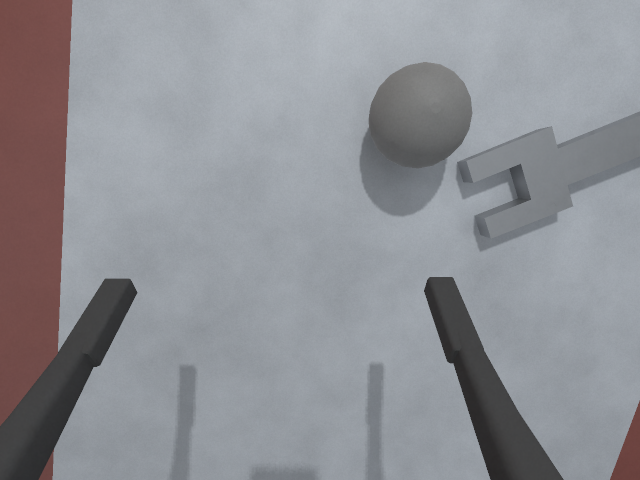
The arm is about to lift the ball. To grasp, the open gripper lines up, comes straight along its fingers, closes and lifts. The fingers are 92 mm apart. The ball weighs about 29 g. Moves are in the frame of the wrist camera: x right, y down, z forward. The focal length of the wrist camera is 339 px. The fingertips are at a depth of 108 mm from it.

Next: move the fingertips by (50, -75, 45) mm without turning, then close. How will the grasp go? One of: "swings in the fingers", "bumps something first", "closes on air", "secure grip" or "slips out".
secure grip

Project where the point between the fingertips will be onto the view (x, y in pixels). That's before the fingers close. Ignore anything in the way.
(403, 104)

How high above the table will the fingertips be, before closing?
26 mm

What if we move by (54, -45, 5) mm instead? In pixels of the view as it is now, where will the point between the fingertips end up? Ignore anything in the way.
(445, 146)

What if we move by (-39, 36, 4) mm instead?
(164, 393)
